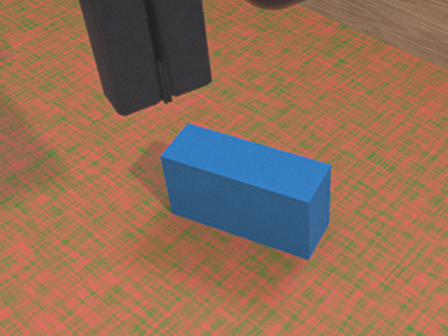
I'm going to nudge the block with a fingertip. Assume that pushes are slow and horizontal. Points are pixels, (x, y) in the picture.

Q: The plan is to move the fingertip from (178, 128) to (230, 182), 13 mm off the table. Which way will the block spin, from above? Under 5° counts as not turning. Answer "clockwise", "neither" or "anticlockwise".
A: anticlockwise
